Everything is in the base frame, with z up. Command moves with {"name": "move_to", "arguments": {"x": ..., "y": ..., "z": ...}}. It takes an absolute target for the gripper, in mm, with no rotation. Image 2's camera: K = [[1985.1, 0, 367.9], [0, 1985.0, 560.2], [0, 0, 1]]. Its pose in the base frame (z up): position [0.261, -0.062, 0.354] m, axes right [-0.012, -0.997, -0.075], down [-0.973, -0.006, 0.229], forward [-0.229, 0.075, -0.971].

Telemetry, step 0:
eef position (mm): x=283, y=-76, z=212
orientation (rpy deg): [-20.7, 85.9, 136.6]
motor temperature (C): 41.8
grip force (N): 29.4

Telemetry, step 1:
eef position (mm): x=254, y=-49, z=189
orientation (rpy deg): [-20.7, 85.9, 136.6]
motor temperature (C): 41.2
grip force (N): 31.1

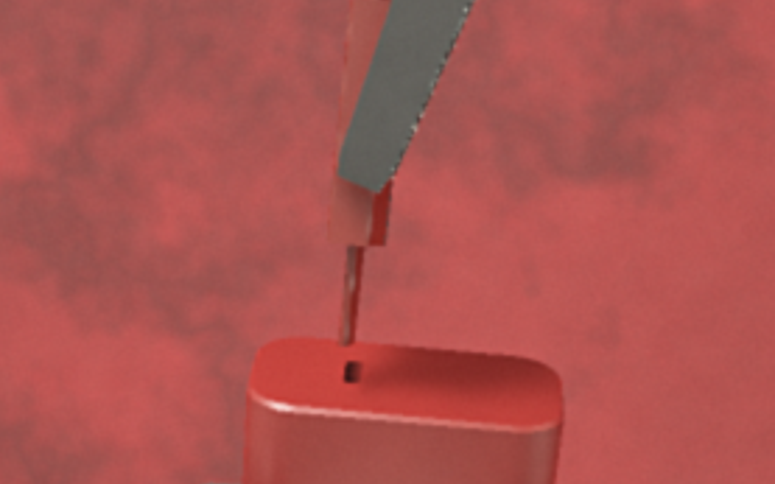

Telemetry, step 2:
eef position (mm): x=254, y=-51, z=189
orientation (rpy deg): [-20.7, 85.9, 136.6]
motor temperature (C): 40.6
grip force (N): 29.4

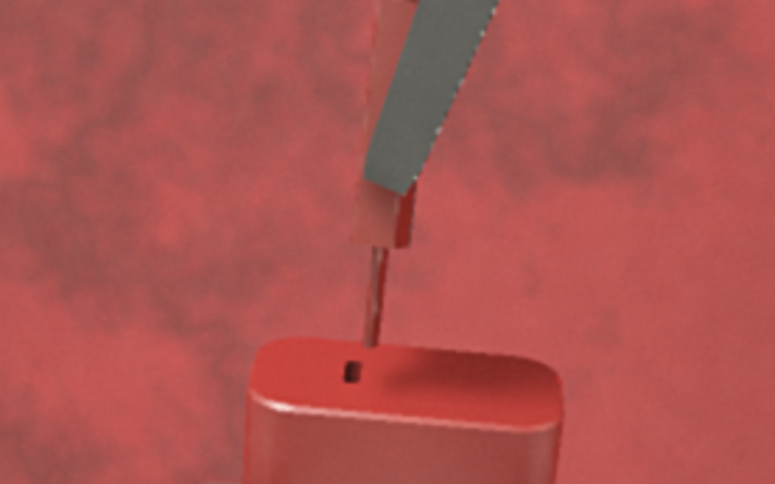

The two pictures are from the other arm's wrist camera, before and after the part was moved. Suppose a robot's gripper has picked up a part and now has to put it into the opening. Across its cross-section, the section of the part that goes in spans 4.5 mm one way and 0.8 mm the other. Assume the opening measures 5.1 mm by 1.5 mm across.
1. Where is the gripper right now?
x=254, y=-51, z=189
